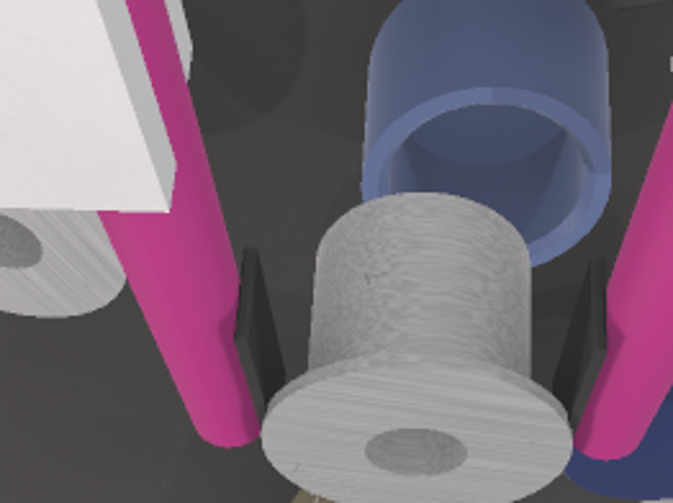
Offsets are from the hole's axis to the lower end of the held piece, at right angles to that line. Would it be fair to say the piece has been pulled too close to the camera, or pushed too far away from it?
pulled
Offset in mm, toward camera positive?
8.4 mm
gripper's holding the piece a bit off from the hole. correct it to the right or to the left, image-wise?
to the right
